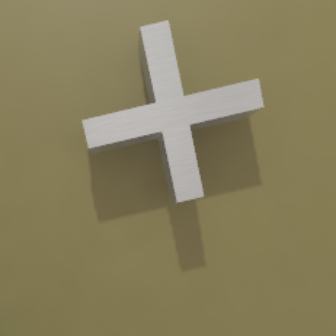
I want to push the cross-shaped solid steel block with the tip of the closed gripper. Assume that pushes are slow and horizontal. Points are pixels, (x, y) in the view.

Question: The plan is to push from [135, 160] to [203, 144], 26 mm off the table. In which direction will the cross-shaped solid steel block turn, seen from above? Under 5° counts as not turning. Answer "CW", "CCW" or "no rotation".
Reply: CCW
